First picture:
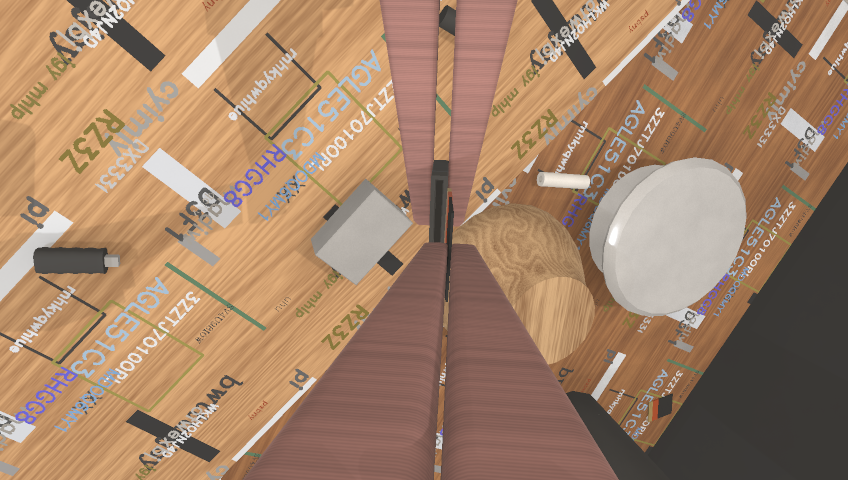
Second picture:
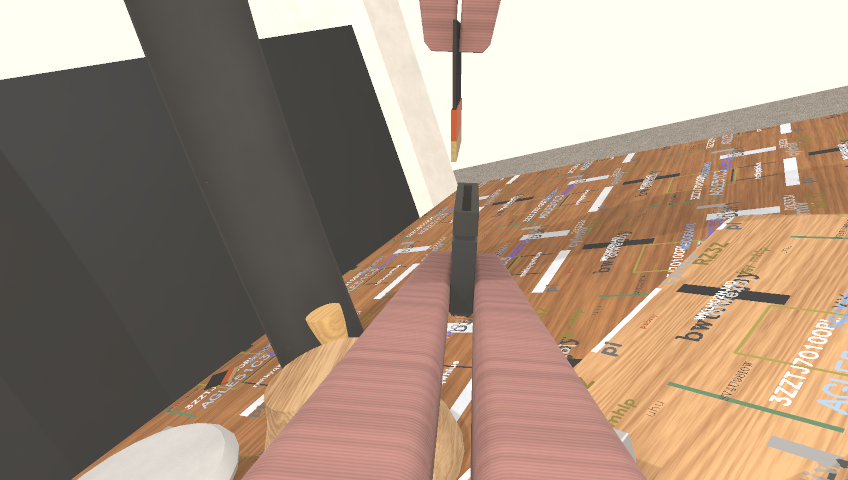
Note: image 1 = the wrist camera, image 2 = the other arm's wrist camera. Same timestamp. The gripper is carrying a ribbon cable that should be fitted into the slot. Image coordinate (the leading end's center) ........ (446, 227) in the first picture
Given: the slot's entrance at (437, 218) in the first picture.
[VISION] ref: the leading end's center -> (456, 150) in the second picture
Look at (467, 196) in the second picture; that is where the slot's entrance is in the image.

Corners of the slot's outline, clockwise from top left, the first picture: (436, 180), (442, 180), (439, 254), (433, 254)
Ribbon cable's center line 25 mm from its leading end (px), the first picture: (449, 257)
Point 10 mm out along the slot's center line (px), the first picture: (436, 229)
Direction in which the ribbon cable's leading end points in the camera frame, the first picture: [0.02, -0.33, 0.95]
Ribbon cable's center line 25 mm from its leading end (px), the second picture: (457, 26)
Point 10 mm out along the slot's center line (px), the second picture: (469, 152)
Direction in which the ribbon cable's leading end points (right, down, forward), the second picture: [0.01, 0.93, 0.36]
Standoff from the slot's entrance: 10.4 mm
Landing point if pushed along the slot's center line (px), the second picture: (454, 196)
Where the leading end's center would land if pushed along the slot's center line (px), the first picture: (447, 216)
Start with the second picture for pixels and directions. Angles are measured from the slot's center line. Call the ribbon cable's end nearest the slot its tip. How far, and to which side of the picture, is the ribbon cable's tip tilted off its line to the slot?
2° to the right
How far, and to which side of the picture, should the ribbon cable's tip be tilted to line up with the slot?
2° to the left
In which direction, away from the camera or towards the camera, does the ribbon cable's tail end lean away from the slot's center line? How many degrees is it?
Towards, 2°
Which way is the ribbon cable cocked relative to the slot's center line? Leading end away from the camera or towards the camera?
Away
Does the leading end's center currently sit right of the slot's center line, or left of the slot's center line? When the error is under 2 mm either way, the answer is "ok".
Left
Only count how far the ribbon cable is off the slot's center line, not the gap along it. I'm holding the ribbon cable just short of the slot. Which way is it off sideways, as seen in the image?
Left.
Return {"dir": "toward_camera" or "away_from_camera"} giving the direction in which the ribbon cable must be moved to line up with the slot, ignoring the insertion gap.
{"dir": "away_from_camera"}
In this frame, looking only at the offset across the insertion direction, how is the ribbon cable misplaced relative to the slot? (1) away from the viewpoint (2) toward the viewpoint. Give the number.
2
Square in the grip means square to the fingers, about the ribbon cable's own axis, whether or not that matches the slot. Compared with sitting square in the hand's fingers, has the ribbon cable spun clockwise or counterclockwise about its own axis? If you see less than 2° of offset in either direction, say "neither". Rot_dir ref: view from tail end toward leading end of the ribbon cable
neither
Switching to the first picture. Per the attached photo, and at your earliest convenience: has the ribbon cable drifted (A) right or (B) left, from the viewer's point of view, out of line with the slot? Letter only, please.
A
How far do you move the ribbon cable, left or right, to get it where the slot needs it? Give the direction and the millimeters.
2.9 mm left
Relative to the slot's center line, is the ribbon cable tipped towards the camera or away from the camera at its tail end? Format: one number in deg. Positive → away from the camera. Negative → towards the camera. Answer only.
-2
